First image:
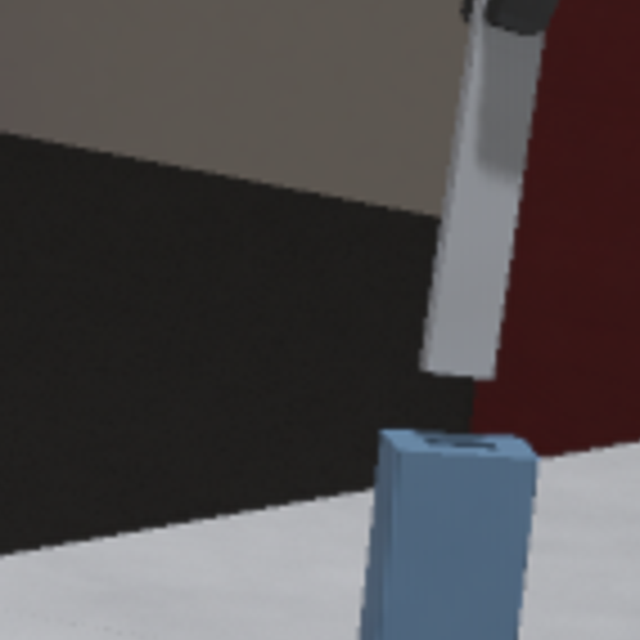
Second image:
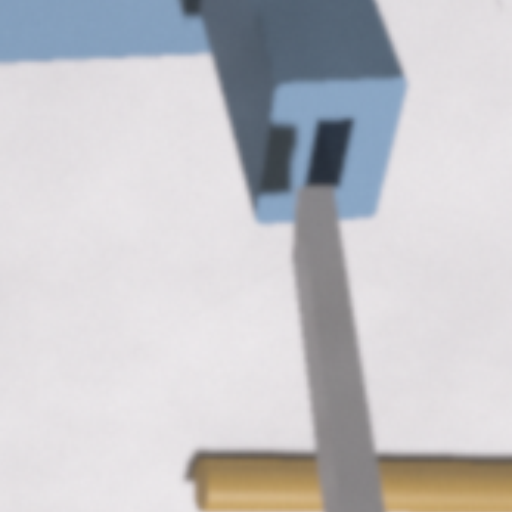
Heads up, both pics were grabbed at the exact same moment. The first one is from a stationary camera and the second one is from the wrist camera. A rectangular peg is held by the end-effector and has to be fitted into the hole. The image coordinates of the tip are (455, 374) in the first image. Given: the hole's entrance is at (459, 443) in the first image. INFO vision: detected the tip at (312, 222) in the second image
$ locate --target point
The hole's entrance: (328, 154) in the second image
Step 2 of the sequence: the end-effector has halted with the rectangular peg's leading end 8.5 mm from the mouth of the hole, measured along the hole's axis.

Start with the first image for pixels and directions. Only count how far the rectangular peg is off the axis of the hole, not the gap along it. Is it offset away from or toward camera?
Away
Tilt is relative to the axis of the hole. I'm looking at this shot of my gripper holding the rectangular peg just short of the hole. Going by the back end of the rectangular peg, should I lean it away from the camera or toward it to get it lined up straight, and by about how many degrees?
Toward the camera, 8°
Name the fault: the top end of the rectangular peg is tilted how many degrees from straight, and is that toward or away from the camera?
8 degrees away from the camera
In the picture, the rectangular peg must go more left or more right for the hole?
More right
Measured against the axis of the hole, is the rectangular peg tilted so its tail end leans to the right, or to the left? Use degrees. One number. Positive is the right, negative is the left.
2
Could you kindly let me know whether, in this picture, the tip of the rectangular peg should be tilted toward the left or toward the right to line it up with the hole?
The tip should be tilted toward the right.
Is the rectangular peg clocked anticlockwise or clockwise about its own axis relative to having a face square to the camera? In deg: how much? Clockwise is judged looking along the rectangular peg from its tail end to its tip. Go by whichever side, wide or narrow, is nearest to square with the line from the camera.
Can't tell exactly from this view: somewhere between 3 deg anticlockwise and 34 deg anticlockwise. A closer look or another angle would help.
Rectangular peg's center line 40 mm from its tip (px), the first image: (501, 66)
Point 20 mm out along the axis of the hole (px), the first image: (477, 292)
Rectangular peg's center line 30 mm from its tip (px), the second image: (345, 459)
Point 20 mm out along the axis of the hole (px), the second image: (375, 302)
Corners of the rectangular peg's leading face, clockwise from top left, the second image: (296, 187), (333, 186), (326, 255), (291, 256)
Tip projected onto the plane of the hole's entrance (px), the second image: (294, 162)
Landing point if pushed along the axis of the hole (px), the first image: (448, 437)
